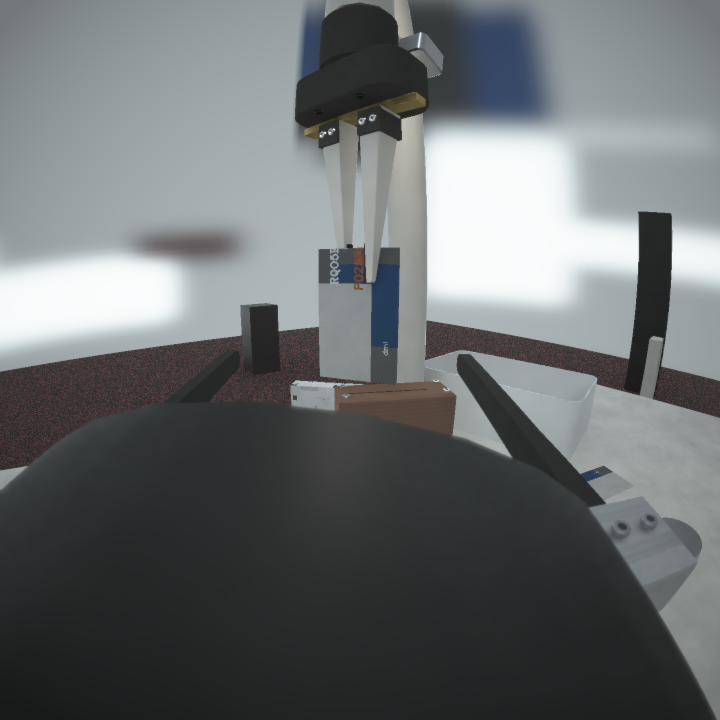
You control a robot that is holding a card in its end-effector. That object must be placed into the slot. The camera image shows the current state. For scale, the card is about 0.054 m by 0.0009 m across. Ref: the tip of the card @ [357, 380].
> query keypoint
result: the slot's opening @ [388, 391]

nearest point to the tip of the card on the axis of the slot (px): [388, 378]

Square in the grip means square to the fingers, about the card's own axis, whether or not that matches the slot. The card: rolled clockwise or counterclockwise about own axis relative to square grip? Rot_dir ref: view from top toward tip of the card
counterclockwise

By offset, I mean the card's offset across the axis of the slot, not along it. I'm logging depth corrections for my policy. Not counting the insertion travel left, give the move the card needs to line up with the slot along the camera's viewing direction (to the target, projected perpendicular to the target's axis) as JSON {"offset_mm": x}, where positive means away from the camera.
{"offset_mm": 5}

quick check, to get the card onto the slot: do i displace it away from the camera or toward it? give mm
away from the camera, 5 mm
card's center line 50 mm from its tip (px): [357, 304]
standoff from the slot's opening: 9 mm
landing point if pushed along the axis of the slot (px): [357, 393]
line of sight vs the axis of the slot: 71 deg

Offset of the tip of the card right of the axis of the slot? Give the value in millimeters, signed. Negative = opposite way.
-21

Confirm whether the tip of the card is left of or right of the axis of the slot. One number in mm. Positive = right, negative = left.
-21

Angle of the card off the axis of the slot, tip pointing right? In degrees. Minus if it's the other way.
0

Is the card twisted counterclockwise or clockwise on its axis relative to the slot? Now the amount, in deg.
clockwise, 29 deg
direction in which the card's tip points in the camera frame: [0.00, 0.97, 0.24]
